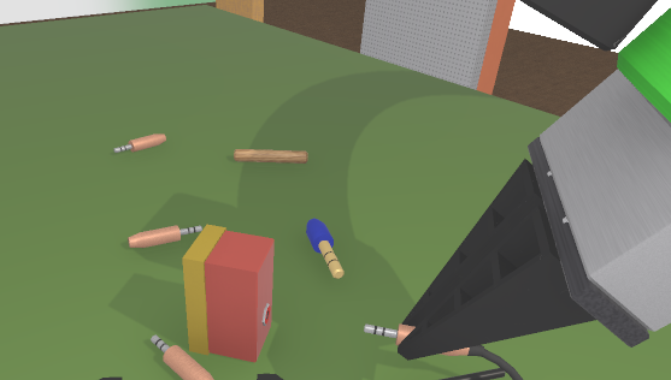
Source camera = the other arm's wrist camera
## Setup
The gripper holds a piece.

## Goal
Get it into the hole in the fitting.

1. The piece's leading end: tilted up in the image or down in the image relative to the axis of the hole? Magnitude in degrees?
0 degrees
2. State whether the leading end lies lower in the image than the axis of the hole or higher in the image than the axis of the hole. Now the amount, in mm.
2.6 mm higher
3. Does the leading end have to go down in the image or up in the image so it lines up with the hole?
Down
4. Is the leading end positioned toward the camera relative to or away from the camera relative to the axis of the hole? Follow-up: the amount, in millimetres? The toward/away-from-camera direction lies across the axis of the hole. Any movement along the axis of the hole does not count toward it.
Hard to tell from this view: probably between 10.0 mm toward and 3.0 mm away. I'd look again from closer, or from another side.
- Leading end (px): (364, 327)
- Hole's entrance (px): (267, 314)
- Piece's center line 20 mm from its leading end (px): (411, 337)
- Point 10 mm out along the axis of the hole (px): (289, 319)
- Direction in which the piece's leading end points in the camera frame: [-0.97, -0.17, 0.19]
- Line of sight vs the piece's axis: 89 degrees
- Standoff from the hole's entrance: 42.8 mm
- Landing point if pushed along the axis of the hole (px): (267, 308)
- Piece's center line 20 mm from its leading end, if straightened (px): (411, 337)
